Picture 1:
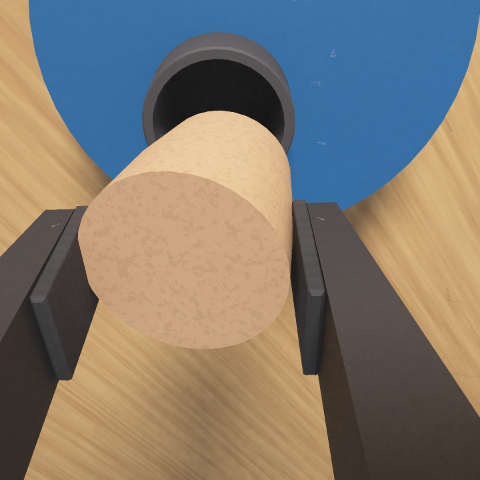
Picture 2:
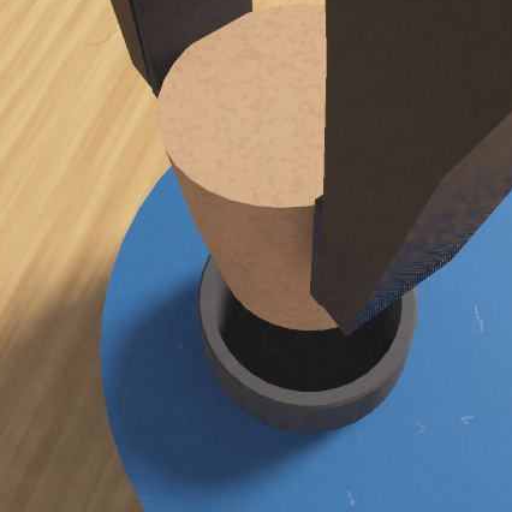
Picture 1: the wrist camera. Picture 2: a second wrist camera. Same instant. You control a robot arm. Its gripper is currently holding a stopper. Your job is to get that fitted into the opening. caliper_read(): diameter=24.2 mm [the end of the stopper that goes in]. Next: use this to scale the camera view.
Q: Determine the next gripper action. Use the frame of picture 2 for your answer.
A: Swing the stopper's back end 6° right and 8° toward the camera, pivoting on its leading end. Shift the stopper 2 mm away from the camera. Then slide it straight in.
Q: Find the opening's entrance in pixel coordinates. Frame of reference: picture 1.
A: (218, 126)
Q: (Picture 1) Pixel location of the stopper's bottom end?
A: (224, 175)
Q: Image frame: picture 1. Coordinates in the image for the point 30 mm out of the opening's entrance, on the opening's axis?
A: (211, 208)
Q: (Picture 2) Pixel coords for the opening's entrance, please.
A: (306, 296)
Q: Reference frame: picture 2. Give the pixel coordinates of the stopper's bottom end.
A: (312, 246)
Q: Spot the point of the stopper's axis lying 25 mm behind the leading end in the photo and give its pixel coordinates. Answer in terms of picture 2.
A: (291, 95)
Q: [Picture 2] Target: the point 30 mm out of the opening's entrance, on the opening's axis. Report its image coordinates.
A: (312, 184)
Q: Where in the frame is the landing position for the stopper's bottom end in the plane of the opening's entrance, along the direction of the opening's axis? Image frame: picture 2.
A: (309, 308)
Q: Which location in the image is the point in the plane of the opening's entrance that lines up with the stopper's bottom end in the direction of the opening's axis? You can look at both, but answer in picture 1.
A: (226, 130)
